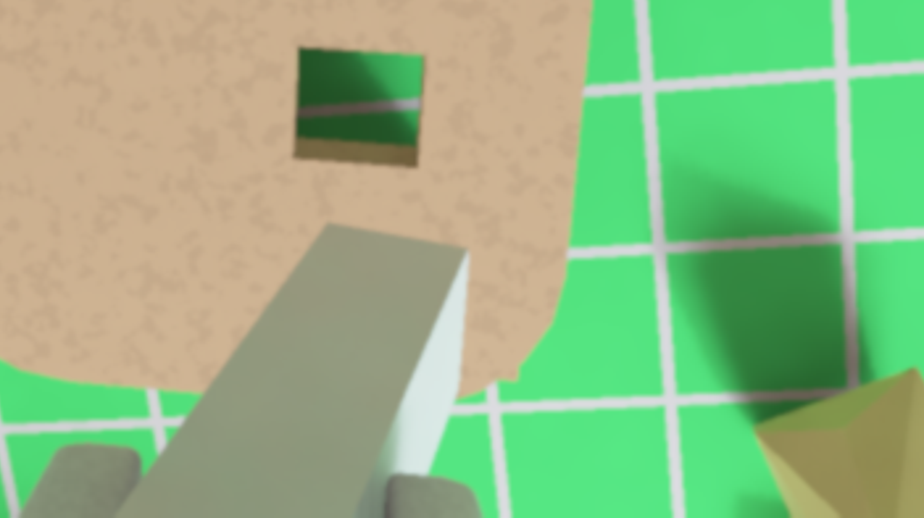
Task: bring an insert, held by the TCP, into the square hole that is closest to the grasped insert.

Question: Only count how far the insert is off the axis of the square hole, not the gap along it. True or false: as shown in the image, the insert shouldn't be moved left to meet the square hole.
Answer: False

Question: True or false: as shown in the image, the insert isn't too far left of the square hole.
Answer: True

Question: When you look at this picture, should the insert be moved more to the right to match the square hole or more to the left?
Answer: left

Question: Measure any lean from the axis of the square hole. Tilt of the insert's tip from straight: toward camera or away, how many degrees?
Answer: Away, 14°

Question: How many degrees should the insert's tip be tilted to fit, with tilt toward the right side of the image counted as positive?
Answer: -12°

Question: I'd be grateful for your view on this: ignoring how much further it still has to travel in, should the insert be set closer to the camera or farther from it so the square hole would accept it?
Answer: closer

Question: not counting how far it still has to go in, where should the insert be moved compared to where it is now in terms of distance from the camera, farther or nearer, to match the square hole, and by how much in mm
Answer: nearer, 5.3 mm

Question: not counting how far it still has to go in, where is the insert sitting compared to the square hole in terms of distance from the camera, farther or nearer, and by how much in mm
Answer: farther, 5.3 mm
